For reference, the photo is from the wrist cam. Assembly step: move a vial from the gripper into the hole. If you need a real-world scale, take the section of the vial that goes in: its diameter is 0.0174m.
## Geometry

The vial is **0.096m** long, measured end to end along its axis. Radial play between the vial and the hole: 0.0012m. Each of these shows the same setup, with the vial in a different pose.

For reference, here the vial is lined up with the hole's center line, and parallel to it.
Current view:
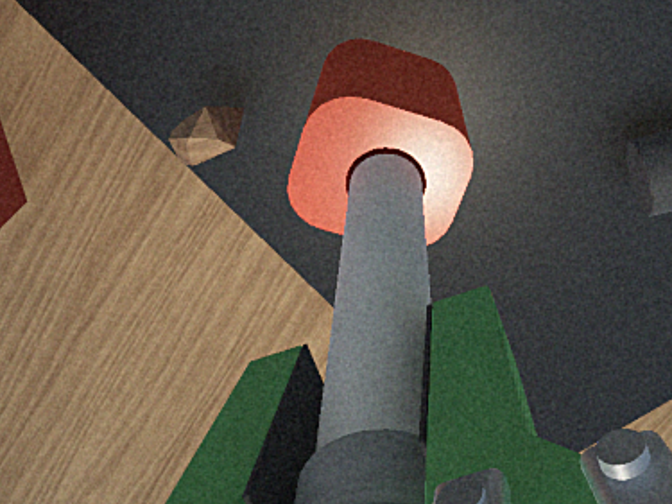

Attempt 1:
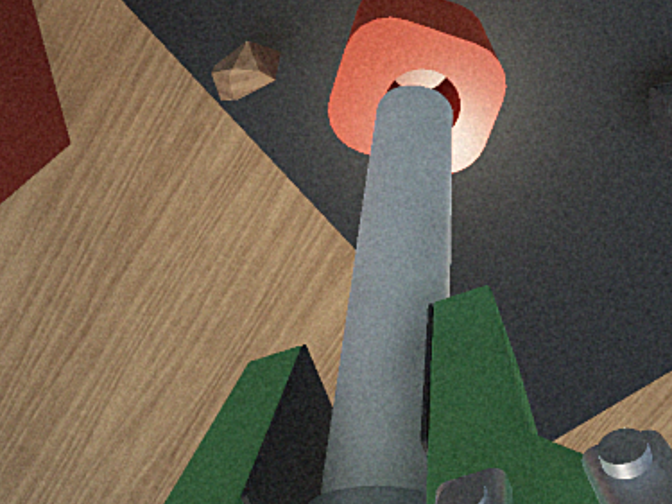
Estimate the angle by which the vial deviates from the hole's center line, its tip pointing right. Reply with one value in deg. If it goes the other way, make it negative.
4.9

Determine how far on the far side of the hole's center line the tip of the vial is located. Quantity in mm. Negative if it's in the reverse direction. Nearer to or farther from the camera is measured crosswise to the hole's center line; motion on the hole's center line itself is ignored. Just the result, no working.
-5

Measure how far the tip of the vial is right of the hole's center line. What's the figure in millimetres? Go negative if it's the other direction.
-2
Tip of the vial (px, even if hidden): (414, 112)
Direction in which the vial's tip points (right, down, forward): [0.00, -0.68, 0.74]

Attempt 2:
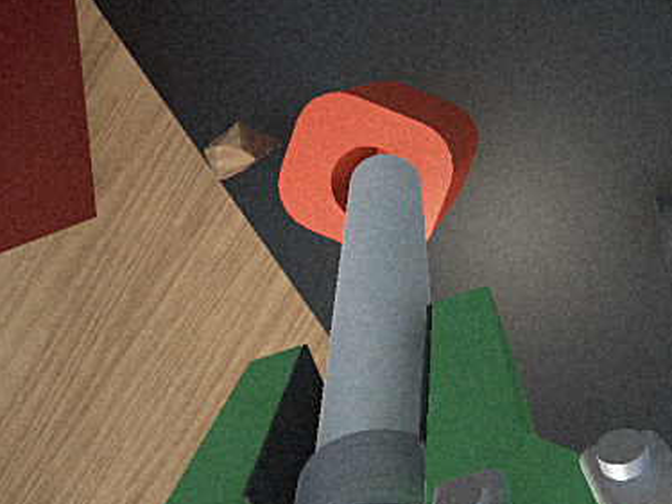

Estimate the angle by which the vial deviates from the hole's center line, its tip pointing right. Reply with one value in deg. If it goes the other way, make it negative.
-13.5

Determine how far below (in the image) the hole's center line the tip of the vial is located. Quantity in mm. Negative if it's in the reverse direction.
-1

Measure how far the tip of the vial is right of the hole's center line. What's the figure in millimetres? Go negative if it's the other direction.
6
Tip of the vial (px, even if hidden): (386, 184)
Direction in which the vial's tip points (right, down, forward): [-0.09, -0.41, 0.91]

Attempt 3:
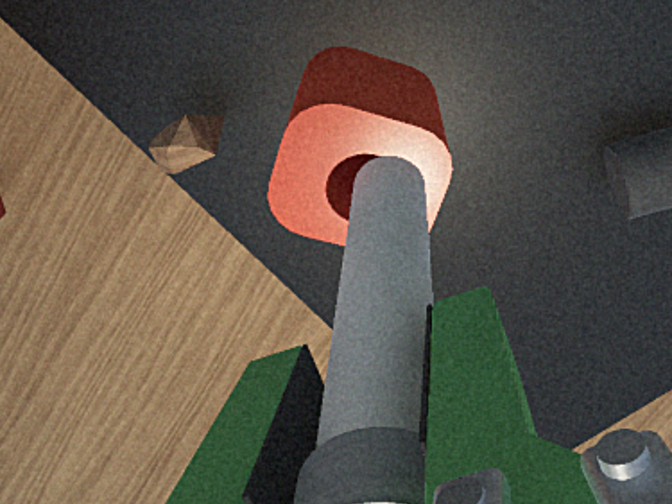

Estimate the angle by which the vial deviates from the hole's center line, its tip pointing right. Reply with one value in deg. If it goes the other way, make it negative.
2.0

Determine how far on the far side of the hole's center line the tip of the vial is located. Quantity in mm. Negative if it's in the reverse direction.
-2

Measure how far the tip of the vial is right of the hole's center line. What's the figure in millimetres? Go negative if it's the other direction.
6
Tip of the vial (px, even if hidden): (389, 186)
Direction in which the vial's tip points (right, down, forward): [-0.08, -0.40, 0.91]

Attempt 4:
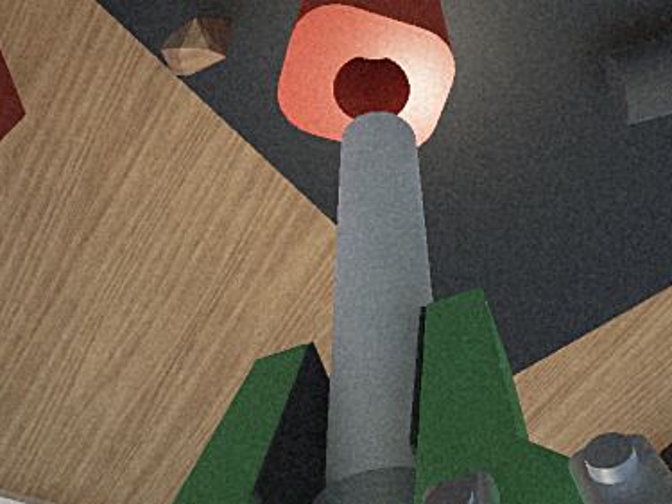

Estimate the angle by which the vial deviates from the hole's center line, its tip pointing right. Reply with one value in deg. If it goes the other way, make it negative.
-1.2

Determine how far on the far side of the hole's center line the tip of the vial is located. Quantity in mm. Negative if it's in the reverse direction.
4

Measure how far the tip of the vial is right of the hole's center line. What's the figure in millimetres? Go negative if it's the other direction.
2
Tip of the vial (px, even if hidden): (378, 140)
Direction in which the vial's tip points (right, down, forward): [-0.12, -0.58, 0.81]

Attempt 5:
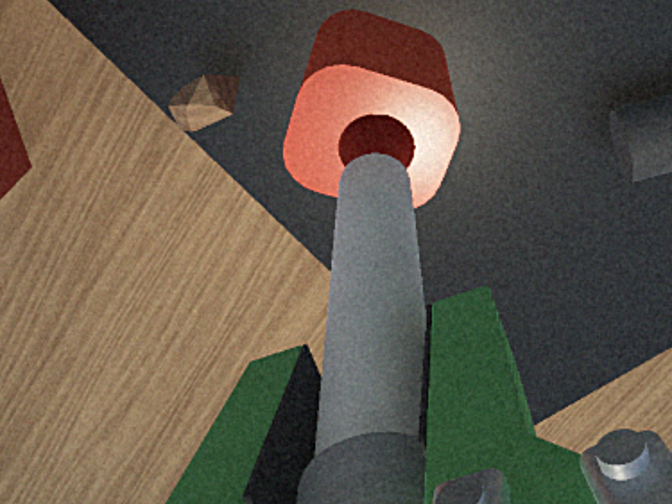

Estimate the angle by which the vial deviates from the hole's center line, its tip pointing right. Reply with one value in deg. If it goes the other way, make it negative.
-1.4

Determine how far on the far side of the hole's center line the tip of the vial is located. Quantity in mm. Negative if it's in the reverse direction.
4

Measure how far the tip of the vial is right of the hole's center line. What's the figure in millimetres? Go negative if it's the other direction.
0
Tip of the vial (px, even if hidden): (375, 183)
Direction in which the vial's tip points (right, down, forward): [-0.12, -0.41, 0.90]

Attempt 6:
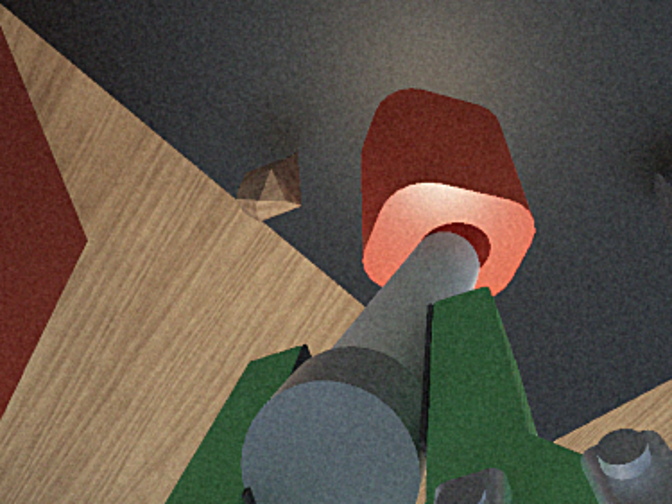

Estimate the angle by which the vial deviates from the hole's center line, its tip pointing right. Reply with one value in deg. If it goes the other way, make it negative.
9.7

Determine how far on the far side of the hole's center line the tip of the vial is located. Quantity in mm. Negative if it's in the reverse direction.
-3

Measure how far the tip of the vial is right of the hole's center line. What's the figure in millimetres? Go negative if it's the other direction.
-3
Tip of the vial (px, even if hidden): (445, 265)
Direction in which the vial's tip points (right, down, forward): [0.11, -0.06, 0.99]

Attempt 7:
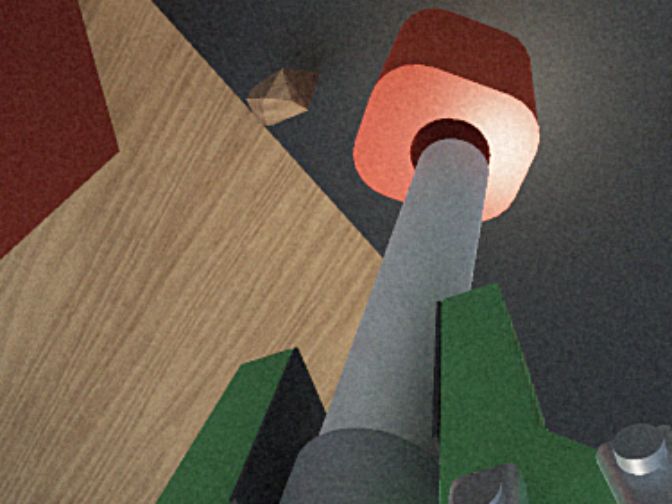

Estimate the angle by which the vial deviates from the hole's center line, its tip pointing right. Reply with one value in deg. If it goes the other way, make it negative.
3.8

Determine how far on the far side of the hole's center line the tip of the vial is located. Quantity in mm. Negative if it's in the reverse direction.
3

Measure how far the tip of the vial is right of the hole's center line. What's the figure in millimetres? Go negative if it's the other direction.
1
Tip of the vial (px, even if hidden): (453, 169)
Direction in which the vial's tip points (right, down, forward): [0.11, -0.45, 0.89]
